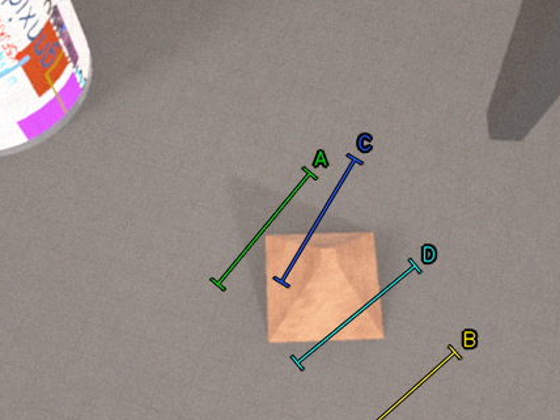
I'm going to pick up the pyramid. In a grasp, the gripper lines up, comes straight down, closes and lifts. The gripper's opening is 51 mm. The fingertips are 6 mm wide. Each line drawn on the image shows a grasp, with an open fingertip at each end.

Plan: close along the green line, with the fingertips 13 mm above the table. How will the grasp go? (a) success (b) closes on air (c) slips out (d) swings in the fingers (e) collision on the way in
b
